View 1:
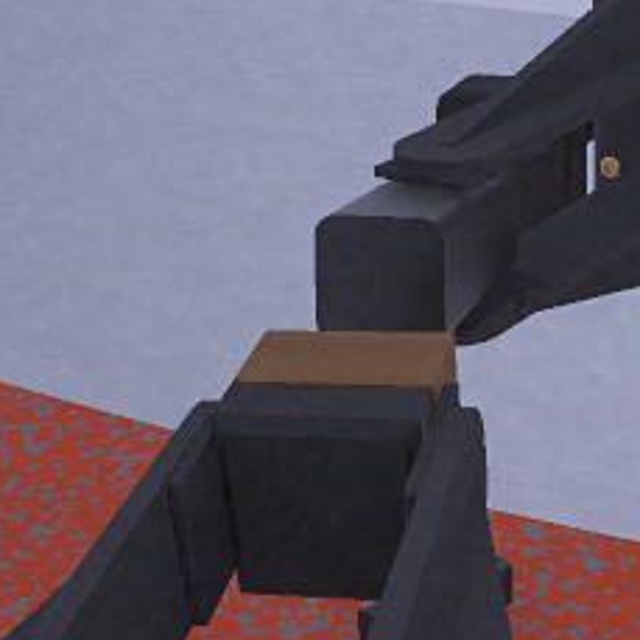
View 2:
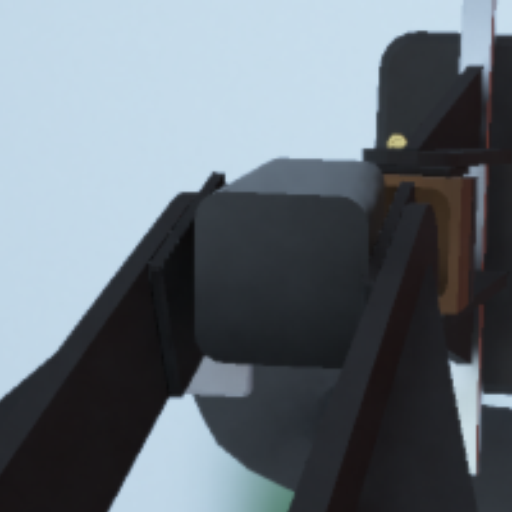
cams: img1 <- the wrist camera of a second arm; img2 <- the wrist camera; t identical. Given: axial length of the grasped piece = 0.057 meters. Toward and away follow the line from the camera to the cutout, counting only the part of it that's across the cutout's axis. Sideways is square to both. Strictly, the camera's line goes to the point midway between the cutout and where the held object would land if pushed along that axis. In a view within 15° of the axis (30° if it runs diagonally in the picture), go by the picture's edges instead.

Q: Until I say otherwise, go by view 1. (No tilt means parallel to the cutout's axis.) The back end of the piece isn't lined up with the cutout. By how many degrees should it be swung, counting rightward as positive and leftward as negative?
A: -7.3°
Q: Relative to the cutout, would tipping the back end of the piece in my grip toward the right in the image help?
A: No
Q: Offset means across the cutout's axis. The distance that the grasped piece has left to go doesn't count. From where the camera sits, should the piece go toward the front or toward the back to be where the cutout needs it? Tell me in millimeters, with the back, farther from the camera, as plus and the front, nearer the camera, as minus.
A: +2 mm
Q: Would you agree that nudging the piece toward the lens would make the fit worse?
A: Yes
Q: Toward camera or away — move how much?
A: 2 mm away from the camera.
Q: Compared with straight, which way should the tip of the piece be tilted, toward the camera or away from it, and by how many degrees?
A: Away from the camera, 6.7°
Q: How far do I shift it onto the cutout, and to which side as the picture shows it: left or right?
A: 7 mm to the right
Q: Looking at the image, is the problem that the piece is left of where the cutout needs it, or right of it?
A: It's left of it.
